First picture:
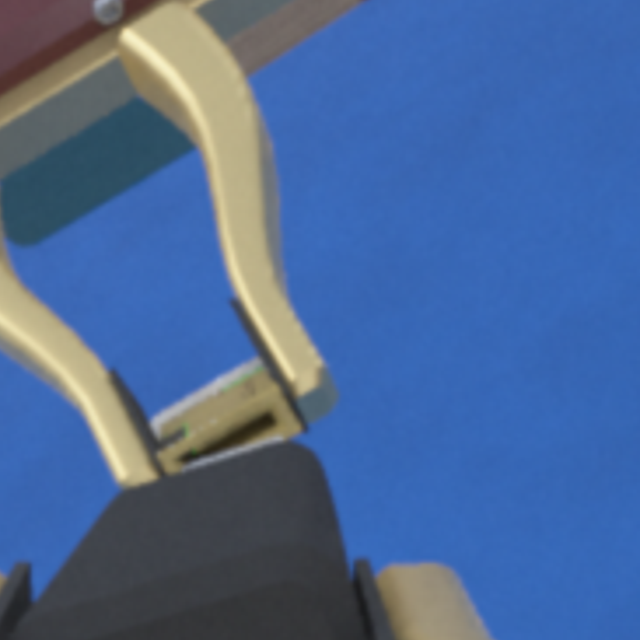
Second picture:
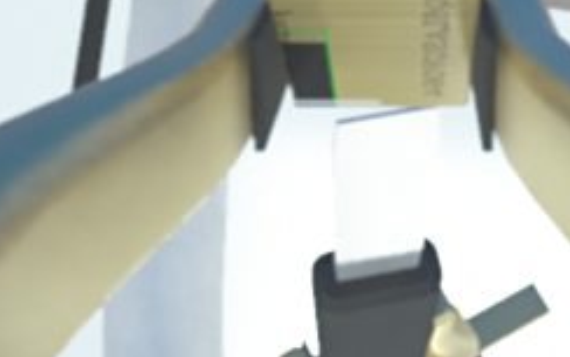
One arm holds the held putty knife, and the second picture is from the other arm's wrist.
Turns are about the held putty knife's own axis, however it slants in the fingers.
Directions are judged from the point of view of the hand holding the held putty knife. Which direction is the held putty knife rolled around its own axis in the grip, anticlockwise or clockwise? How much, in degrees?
17° anticlockwise

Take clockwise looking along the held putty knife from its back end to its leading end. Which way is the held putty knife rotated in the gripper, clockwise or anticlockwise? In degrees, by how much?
17° anticlockwise

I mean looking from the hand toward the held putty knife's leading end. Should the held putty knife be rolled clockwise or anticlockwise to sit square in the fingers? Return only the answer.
Clockwise

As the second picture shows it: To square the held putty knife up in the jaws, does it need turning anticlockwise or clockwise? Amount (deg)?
17° anticlockwise
